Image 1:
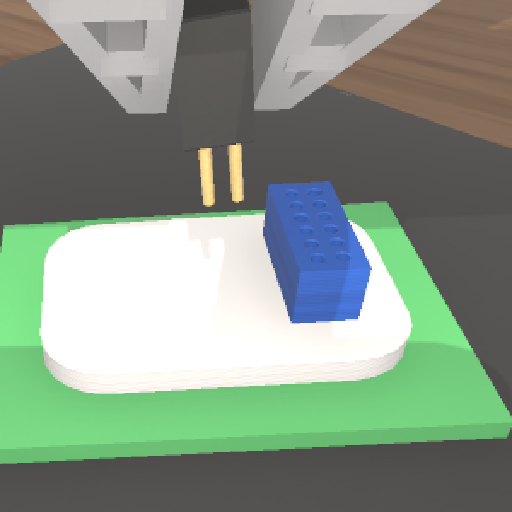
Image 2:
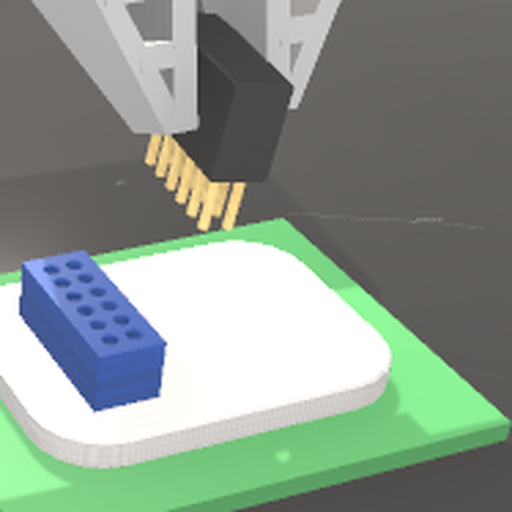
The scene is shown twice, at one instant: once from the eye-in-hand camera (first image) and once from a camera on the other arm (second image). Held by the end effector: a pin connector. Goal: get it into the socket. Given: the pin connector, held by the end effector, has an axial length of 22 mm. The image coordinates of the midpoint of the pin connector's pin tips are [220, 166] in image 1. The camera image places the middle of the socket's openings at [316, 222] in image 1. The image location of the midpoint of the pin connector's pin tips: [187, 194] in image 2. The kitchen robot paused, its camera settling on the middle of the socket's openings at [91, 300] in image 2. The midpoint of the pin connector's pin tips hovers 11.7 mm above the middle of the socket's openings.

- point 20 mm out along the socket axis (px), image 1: [341, 82]
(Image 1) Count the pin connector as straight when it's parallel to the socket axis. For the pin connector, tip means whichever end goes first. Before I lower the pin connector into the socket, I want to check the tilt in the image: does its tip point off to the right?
Yes
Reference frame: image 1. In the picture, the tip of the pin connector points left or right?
right
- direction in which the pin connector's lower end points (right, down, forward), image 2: [-0.14, 0.85, 0.51]
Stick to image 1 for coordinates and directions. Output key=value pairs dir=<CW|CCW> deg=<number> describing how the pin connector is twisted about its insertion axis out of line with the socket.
dir=CW deg=6
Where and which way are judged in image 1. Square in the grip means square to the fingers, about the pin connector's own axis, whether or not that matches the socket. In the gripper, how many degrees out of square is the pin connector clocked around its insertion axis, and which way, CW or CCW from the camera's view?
6° CW
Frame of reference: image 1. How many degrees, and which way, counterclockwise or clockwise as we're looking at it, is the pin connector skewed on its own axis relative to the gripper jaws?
6 degrees clockwise
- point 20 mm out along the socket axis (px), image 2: [104, 171]
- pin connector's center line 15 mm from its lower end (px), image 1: [212, 46]
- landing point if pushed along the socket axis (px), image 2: [177, 266]
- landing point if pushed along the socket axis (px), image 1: [215, 243]
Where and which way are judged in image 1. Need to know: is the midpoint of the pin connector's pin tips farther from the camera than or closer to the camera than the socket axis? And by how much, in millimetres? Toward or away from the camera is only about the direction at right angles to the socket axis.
closer, 7.2 mm
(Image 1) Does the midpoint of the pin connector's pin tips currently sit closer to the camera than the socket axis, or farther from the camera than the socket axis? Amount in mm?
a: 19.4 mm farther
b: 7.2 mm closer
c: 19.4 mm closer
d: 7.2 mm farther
b
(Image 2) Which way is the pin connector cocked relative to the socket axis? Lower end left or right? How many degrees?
left, 7°
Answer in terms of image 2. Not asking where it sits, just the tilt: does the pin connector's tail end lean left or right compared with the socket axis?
right
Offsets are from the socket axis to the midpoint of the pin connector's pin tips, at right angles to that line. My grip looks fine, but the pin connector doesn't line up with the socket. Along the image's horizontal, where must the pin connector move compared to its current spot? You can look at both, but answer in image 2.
To the left of it.
